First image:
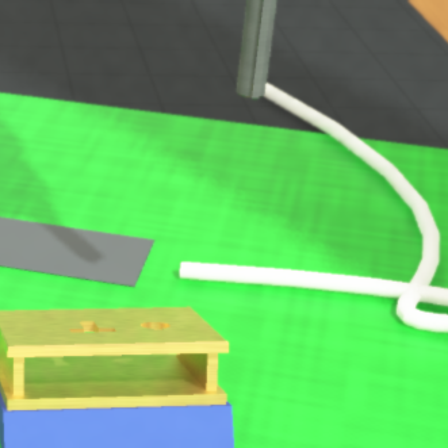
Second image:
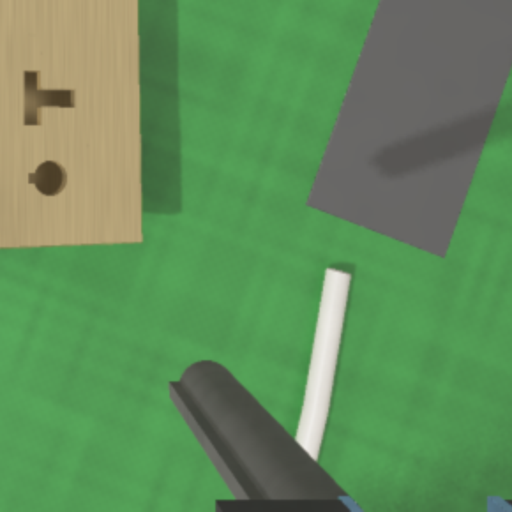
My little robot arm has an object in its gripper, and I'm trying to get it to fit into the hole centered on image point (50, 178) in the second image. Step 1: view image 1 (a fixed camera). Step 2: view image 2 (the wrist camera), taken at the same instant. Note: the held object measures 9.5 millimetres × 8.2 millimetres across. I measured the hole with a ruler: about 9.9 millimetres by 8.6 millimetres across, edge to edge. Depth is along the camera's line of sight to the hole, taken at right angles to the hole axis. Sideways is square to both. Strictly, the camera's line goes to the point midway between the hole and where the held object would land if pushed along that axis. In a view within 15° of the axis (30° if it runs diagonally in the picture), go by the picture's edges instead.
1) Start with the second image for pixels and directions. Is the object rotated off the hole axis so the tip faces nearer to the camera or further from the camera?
Further

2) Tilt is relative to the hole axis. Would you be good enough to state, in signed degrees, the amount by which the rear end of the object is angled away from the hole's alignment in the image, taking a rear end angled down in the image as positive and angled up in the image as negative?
+6°

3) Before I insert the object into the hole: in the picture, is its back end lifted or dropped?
Dropped

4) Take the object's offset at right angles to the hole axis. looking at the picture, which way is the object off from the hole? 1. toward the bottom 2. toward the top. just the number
1

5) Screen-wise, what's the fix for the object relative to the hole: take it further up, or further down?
Take it further up on the screen.
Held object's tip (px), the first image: [250, 93]
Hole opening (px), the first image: [155, 325]
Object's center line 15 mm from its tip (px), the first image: [256, 42]
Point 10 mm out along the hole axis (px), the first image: [156, 292]
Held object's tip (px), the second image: [205, 388]
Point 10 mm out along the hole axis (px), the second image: [64, 181]
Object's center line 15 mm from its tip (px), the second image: [243, 434]
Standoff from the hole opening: 67.5 mm
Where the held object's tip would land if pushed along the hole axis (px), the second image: [50, 285]
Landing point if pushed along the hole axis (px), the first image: [240, 323]
